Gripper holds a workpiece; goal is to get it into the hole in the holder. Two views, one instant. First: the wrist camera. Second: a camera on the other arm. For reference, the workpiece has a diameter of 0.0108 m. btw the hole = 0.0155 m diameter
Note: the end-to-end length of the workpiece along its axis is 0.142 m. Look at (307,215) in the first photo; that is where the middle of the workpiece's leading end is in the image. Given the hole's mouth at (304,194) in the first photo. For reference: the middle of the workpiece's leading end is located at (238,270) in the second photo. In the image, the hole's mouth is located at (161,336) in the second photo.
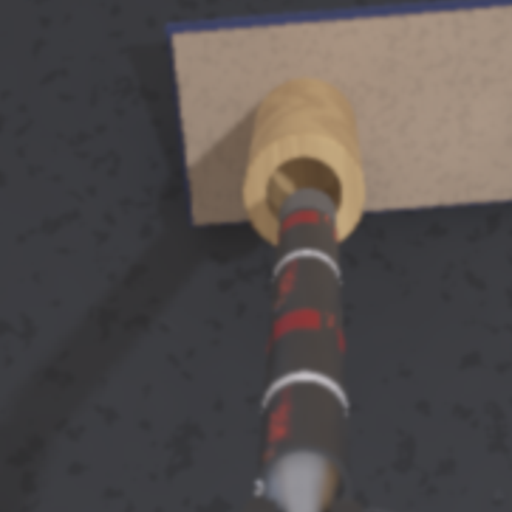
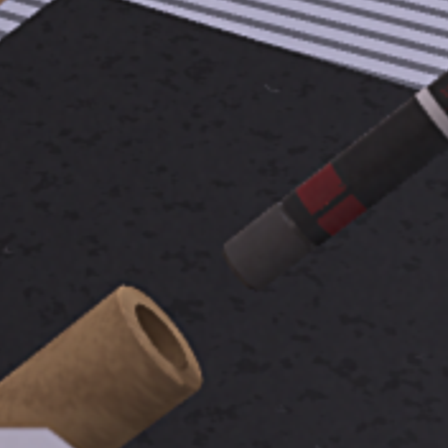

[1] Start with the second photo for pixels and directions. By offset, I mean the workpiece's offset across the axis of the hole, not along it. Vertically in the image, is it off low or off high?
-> High
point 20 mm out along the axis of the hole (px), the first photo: (303,220)
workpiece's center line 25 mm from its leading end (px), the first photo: (307,252)
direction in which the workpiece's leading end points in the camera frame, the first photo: [-0.01, -0.38, 0.92]
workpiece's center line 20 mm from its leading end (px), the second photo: (327,202)
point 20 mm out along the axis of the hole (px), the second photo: (245,272)
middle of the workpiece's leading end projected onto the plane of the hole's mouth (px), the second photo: (158,331)
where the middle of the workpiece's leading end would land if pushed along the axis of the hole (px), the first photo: (308,190)
